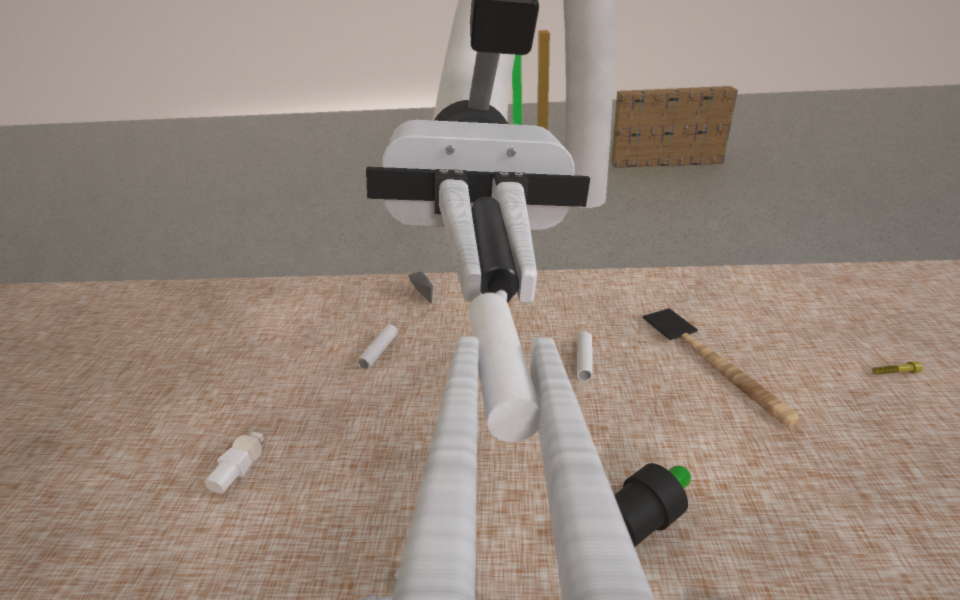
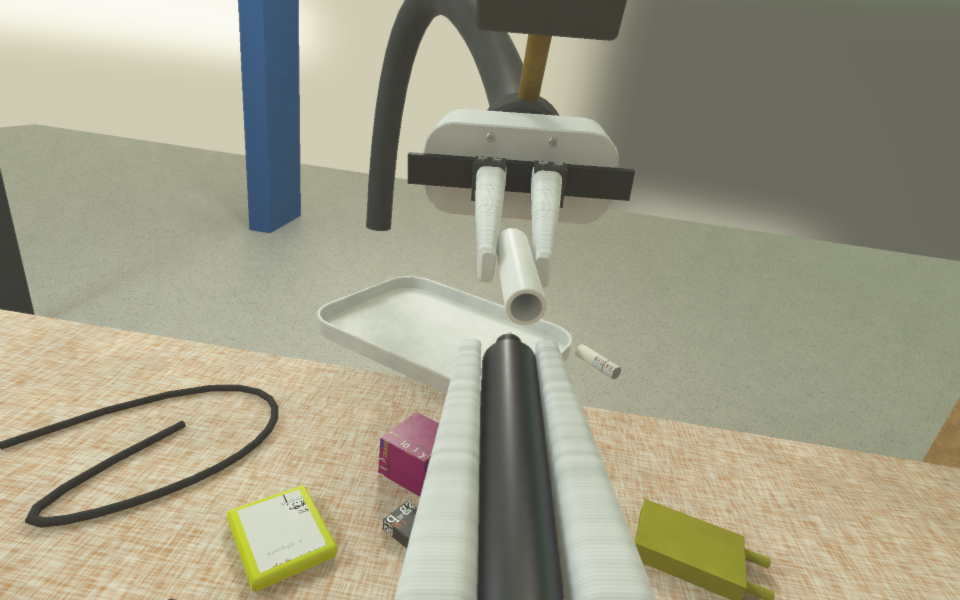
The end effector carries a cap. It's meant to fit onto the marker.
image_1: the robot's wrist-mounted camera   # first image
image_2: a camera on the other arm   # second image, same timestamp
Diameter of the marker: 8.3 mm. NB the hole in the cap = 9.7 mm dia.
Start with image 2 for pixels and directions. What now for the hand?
Tilt the cap's rear end 3 degrees to the right, pivoting on its leading end. Move the cap 5.8 mm to the left and 2.5 mm away from the viewer. Then slide it straight on.
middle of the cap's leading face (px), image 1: (488, 310)
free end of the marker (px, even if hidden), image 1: (502, 303)
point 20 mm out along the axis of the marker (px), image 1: (507, 334)
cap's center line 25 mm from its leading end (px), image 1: (499, 355)
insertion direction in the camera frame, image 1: [-0.04, -0.47, 0.88]
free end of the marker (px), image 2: (508, 334)
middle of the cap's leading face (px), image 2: (526, 307)
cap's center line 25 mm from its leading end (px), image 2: (518, 272)
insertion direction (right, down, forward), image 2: [-0.03, 0.47, -0.88]
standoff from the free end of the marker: 10.9 mm
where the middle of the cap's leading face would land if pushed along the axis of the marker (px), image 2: (527, 325)
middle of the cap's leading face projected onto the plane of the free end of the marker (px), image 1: (486, 294)
